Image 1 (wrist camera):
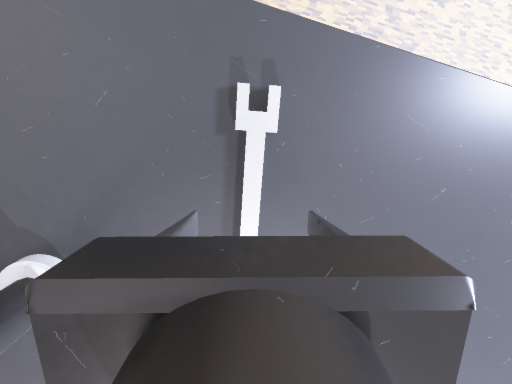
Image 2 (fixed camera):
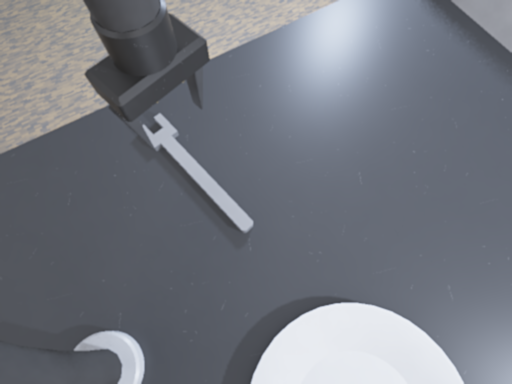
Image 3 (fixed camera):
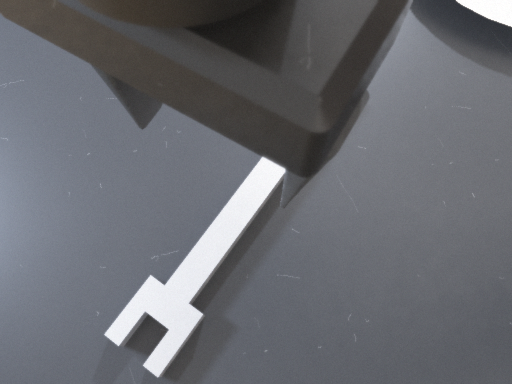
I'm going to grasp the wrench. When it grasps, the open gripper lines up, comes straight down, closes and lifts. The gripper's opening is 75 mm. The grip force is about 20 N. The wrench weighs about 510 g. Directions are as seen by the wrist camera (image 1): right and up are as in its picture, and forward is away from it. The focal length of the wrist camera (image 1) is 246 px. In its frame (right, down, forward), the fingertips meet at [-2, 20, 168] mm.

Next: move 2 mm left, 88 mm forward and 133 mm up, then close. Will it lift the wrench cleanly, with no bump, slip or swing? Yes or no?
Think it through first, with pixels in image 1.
Open fingertips: [216, 83] and [288, 83]
Their height above the table: 3 mm
Way in: clear.
The fingers overlap it by 8 mm from their tips.
Width at the pads: 43 mm
Once gripped, the pads press on it head-on.
Weight: about 510 g
Center of mass: [252, 188], 107 mm horizontally from the middle of where it's gripped
That's more twist than the pads can resist.
Answer: No
